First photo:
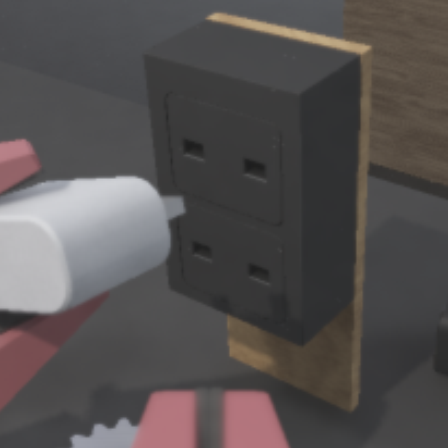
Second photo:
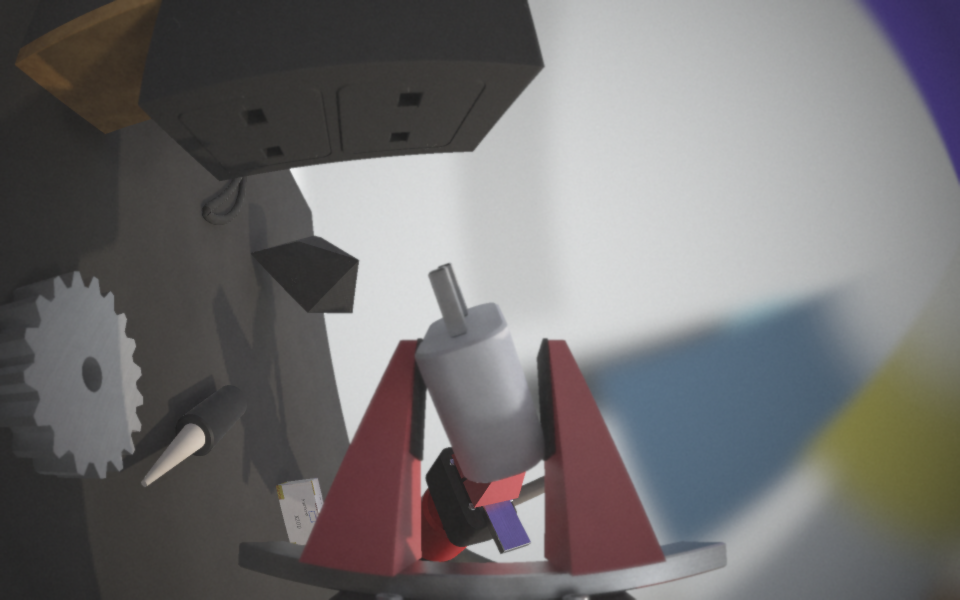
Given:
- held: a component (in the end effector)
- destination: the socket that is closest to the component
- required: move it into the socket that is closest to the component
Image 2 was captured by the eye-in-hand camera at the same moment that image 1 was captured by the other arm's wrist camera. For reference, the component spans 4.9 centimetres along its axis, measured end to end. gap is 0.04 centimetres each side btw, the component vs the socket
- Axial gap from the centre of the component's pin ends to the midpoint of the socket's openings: 0.038 m
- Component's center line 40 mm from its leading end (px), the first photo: (24, 252)
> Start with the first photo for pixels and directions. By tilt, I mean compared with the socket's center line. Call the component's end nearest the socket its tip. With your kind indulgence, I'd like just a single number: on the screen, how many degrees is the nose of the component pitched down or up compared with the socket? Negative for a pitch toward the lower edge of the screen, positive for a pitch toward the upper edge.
-8°
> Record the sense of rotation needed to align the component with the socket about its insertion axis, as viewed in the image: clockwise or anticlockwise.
clockwise
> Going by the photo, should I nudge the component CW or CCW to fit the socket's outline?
Nudge it 17° CW.
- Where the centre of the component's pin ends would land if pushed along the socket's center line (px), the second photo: (422, 126)
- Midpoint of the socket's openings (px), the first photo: (223, 159)
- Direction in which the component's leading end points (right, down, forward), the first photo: [0.60, -0.33, 0.73]
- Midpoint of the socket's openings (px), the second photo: (403, 121)
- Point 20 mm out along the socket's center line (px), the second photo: (411, 195)
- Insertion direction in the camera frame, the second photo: [-0.14, -0.99, -0.03]
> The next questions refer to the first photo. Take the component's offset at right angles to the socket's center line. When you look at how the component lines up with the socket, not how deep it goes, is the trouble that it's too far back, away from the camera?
No
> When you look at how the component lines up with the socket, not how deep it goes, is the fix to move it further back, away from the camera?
Yes
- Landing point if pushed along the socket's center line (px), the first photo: (233, 145)
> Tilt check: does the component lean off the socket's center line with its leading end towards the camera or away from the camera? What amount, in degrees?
Away, 9°
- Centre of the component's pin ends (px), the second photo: (440, 266)
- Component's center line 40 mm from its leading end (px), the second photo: (491, 407)
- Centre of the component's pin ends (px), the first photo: (141, 205)
